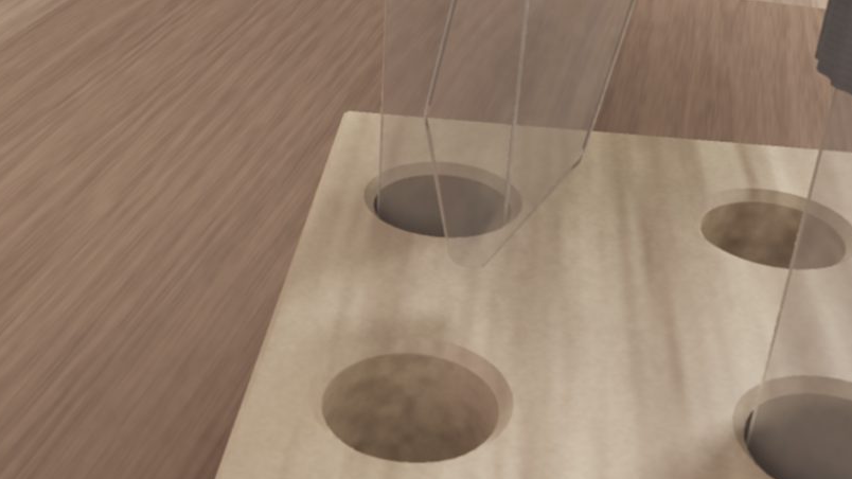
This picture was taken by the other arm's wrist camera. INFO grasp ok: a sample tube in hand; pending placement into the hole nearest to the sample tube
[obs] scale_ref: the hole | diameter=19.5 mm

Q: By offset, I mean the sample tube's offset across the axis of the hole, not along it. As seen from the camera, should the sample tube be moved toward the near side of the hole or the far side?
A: near
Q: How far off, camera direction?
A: 18.3 mm too far from the camera.
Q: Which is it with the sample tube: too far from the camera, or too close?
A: Too far from the camera, 18.3 mm.
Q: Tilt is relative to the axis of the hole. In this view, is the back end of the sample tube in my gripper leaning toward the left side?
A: No
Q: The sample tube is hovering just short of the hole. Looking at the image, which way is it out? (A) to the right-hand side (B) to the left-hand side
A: A
